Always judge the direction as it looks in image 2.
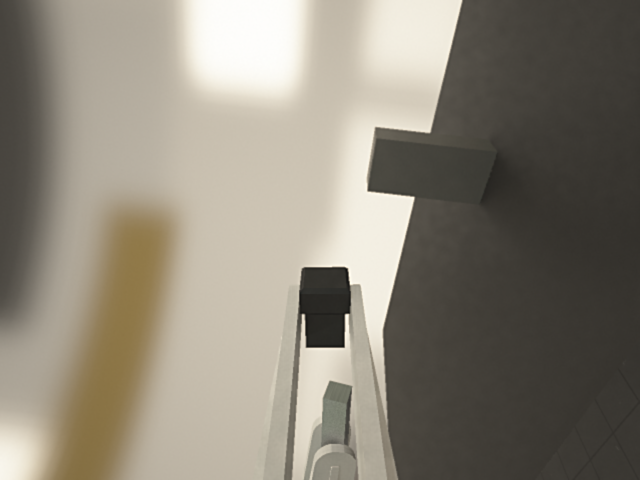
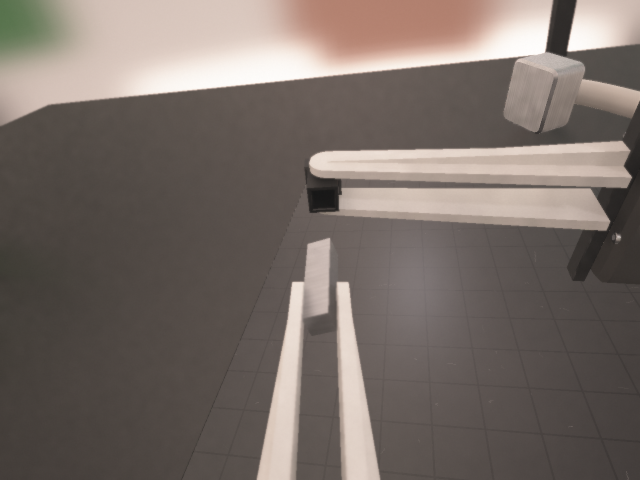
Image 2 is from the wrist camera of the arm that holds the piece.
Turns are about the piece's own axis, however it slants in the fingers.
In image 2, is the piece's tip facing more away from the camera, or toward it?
away
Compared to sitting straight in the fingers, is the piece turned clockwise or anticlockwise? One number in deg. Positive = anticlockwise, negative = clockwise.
21
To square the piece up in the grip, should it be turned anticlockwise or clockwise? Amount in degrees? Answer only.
clockwise, 21 deg
